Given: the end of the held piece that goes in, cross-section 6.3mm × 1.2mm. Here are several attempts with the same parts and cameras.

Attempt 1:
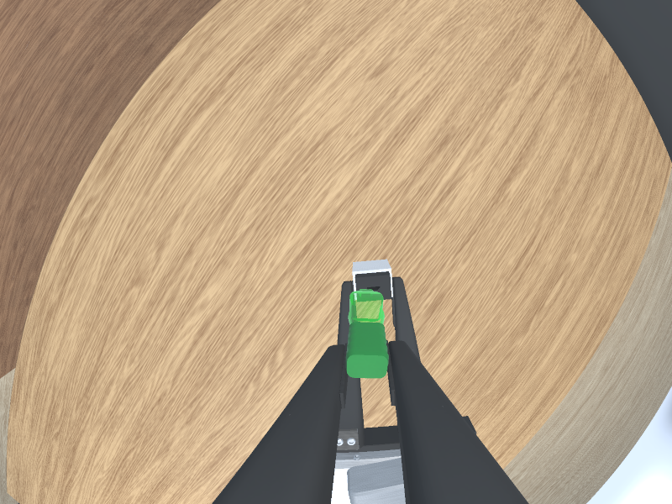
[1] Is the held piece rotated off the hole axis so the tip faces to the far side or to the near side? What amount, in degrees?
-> 1° to the near side
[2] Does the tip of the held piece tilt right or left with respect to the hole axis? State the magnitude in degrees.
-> 1° right
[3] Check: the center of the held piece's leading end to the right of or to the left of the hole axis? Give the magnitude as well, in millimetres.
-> 4.0 mm left
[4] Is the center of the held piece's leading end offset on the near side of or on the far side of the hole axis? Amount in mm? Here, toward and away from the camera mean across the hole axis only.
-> 3.2 mm to the near side
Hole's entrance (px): (373, 288)

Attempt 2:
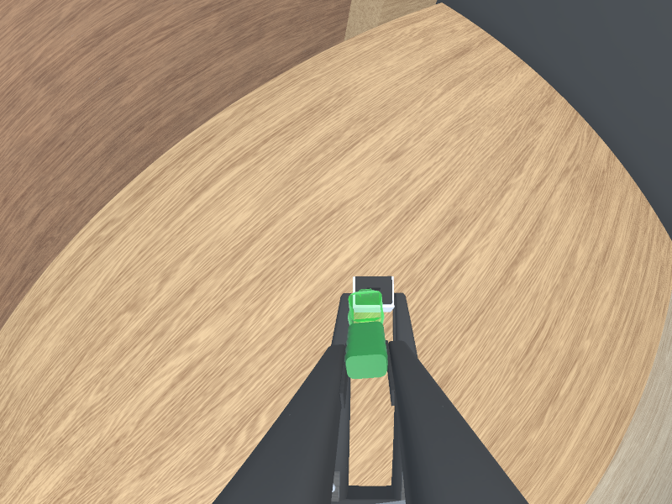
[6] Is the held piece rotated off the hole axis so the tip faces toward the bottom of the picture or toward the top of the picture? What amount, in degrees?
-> 27° up
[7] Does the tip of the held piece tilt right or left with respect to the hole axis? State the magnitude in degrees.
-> 0°
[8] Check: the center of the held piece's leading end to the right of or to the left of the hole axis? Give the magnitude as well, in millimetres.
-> 4.1 mm left
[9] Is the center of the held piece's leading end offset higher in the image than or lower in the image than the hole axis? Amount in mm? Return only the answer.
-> 0.6 mm lower
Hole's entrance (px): (373, 289)

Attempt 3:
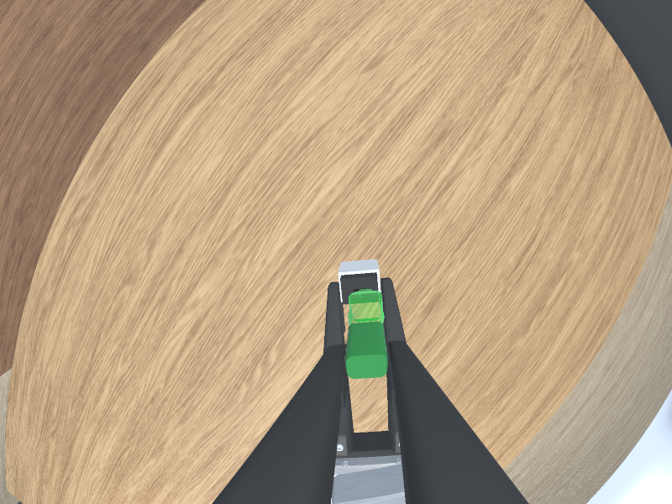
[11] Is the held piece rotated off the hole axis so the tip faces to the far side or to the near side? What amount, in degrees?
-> 0°
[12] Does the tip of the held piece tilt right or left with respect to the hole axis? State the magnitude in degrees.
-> 0°
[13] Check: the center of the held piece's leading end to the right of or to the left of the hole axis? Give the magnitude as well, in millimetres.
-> 2.9 mm right
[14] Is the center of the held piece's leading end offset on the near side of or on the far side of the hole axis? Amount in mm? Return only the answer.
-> 1.1 mm to the near side
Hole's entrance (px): (359, 290)

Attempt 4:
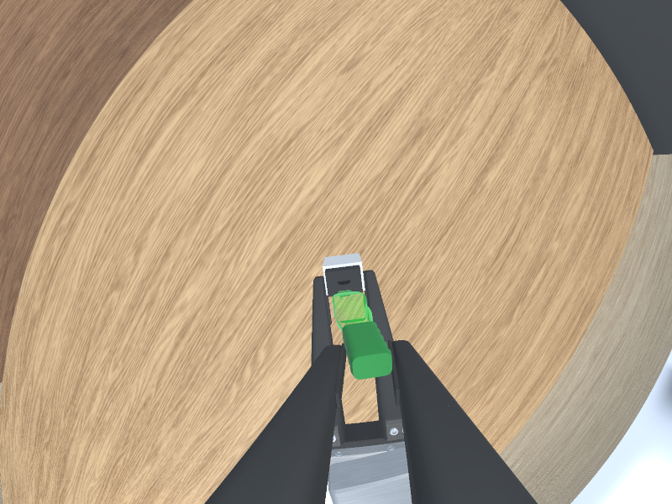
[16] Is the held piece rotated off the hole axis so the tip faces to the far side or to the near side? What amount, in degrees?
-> 0°
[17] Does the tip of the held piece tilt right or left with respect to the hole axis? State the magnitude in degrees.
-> 6° left
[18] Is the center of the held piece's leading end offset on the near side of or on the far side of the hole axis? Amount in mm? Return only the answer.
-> 1.4 mm to the far side
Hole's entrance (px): (344, 282)

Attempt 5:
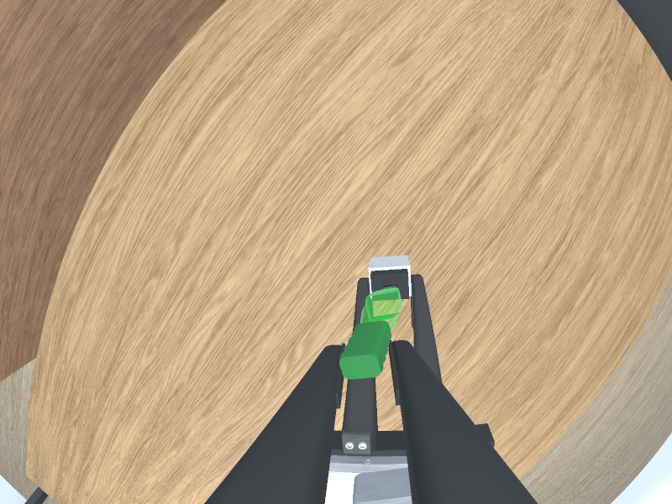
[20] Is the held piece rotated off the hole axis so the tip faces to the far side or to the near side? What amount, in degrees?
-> 1° to the near side
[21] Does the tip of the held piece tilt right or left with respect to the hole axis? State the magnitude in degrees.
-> 6° right
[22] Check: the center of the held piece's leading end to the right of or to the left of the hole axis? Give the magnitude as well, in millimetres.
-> 0.2 mm left
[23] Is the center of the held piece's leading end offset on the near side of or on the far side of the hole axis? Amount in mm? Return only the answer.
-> 0.0 mm
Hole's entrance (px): (390, 287)

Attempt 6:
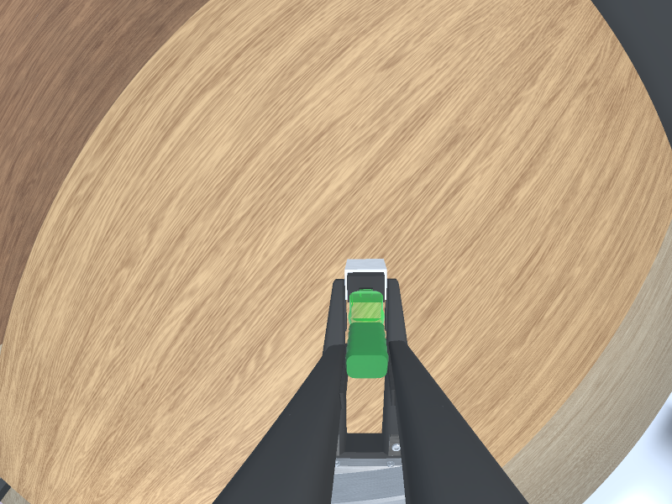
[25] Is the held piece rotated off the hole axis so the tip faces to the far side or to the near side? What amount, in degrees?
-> 0°
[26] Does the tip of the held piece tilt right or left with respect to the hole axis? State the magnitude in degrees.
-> 0°
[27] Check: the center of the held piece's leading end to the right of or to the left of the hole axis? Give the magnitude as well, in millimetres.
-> 0.0 mm
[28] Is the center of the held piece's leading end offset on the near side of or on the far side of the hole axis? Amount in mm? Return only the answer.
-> 0.3 mm to the far side
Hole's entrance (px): (365, 289)

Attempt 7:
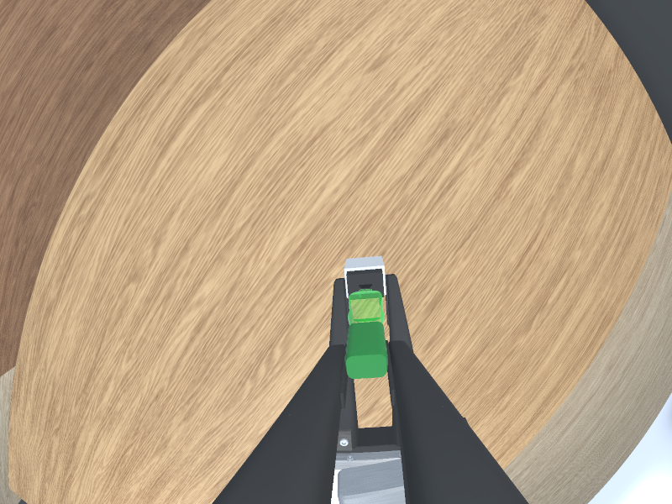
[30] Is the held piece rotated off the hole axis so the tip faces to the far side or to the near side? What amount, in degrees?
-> 0°
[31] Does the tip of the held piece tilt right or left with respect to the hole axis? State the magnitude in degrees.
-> 0°
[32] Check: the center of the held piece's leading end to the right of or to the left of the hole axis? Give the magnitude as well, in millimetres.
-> 0.0 mm
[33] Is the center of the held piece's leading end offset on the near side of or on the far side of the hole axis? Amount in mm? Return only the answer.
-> 0.0 mm
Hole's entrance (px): (365, 286)
